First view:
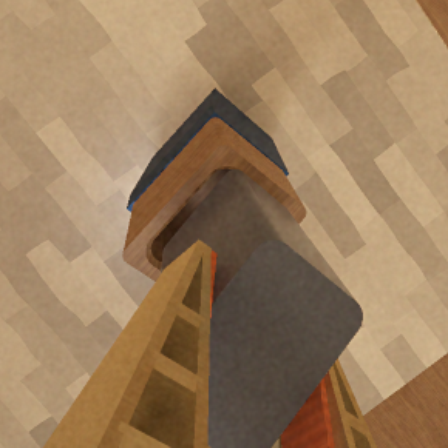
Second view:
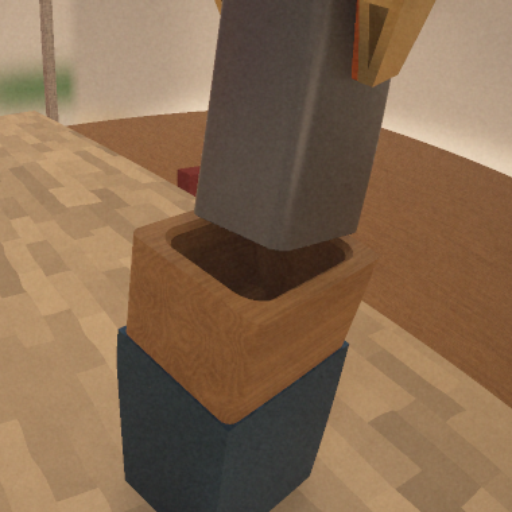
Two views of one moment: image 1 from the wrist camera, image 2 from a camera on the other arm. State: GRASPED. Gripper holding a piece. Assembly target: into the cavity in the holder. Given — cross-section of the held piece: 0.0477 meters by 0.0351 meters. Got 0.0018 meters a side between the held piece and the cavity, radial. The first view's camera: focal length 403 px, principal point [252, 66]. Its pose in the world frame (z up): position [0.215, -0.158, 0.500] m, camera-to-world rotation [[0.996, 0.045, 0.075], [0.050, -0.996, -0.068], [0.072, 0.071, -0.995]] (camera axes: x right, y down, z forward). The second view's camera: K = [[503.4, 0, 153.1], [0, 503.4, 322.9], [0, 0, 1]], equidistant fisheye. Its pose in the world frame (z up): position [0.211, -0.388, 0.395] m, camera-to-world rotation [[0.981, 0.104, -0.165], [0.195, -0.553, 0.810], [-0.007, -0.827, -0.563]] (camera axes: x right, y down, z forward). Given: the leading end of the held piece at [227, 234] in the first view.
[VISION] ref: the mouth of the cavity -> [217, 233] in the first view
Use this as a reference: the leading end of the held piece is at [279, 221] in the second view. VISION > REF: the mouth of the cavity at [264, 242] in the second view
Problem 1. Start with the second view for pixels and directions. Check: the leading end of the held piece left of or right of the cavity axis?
right
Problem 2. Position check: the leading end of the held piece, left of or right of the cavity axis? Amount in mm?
3 mm right
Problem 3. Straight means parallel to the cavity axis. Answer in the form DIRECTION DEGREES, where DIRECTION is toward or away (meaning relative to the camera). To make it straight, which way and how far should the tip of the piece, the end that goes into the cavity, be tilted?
away 10
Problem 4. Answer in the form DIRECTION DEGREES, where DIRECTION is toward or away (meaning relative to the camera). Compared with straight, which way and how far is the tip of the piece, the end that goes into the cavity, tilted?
toward 10
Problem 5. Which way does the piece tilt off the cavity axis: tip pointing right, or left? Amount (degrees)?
2 deg right
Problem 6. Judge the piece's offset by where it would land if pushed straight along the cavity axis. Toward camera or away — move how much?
4 mm toward the camera.
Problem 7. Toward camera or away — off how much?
4 mm away from the camera.
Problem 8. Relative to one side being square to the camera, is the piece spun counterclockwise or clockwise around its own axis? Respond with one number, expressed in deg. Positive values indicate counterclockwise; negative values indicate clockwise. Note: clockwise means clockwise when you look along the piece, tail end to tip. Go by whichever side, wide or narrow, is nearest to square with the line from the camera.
-33
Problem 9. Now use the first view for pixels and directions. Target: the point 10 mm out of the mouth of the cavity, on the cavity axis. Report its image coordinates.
[220, 247]
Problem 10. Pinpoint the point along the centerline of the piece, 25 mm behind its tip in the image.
[235, 262]
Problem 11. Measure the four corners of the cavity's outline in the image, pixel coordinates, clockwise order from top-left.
[224, 164], [288, 214], [211, 299], [143, 253]
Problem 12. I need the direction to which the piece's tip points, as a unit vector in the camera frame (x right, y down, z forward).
[-0.17, 0.01, 0.99]
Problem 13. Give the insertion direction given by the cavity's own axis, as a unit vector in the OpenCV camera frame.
[-0.18, -0.17, 0.97]
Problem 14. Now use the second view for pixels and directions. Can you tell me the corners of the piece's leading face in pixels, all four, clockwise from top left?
[186, 211], [279, 198], [361, 231], [279, 254]
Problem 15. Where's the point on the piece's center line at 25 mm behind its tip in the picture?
[294, 143]
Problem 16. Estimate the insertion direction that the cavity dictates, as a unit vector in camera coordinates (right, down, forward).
[-0.09, 0.75, 0.65]
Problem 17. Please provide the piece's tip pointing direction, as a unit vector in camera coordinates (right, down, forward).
[-0.10, 0.86, 0.51]
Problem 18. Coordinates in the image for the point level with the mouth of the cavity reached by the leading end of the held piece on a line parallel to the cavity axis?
[274, 238]
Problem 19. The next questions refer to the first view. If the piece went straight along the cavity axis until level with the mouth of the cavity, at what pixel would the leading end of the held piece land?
[226, 225]
